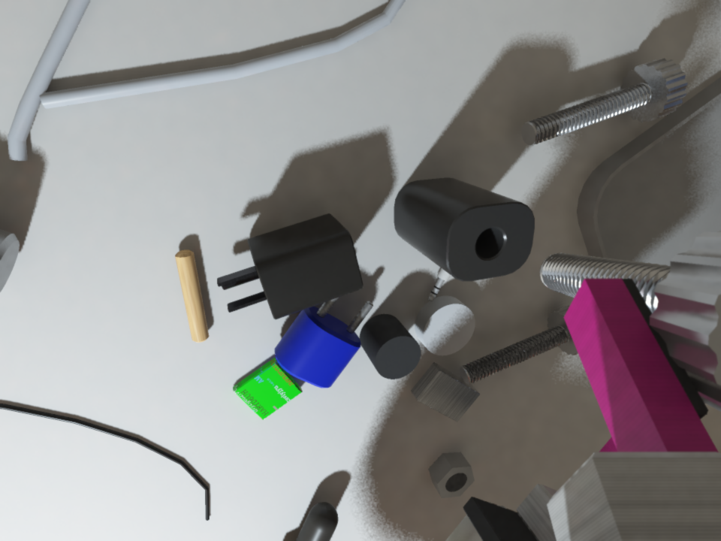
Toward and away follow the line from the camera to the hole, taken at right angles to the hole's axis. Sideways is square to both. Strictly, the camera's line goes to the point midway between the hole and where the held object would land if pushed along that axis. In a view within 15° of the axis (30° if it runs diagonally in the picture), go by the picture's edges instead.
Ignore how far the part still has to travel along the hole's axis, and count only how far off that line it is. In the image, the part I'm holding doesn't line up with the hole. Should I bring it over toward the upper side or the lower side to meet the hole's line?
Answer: lower
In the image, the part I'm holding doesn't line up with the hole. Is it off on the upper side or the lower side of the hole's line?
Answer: upper
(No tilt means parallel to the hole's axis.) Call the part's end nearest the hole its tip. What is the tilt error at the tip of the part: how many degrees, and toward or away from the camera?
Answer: 26° away from the camera
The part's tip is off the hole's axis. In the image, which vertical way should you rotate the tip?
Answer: Up
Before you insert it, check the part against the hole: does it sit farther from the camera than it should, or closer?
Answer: Closer
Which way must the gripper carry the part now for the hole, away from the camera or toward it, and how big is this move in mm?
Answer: Away from the camera, 10.9 mm.
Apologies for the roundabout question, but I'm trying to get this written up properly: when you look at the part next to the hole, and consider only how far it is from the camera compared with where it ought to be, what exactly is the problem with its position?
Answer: It's too close to the camera
